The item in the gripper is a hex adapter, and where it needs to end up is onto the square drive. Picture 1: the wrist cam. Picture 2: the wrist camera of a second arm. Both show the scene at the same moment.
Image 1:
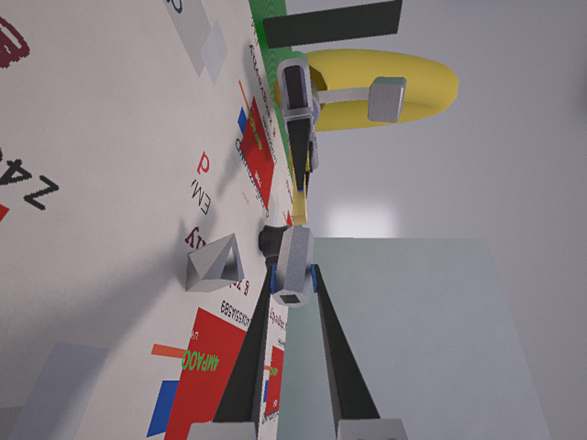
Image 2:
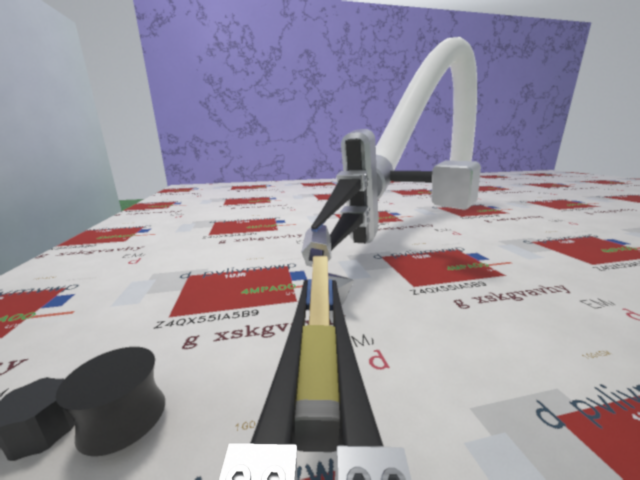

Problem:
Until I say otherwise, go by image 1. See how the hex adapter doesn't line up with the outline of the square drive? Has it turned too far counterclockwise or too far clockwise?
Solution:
counterclockwise
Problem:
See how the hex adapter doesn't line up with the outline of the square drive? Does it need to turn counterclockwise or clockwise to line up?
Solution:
clockwise
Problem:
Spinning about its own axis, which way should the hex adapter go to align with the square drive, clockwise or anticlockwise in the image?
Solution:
It should go clockwise.
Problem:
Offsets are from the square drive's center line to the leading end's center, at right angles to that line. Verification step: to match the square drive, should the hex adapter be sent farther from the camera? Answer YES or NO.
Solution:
NO
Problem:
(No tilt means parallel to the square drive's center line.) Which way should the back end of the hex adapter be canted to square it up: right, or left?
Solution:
It should be canted right.
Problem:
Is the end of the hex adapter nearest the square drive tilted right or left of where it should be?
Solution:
right
